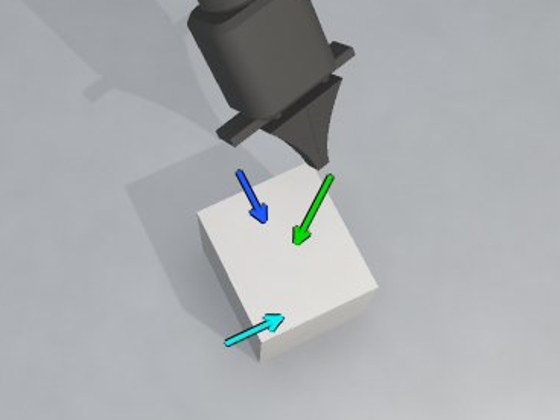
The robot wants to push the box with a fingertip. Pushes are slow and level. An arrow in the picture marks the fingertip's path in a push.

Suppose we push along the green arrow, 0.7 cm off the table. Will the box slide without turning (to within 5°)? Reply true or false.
false
